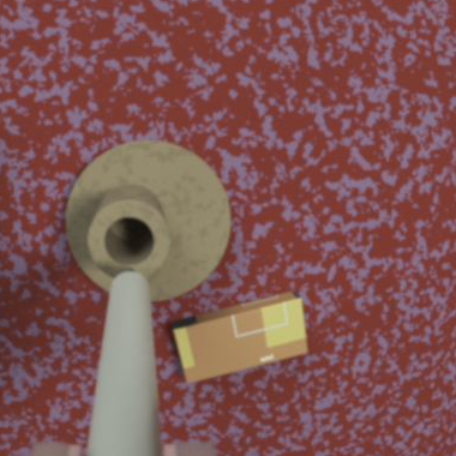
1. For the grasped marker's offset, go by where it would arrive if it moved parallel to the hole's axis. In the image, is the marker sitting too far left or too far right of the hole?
Right
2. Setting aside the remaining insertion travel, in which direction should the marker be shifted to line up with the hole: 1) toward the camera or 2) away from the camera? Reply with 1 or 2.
1
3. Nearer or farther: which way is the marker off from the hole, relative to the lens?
Farther
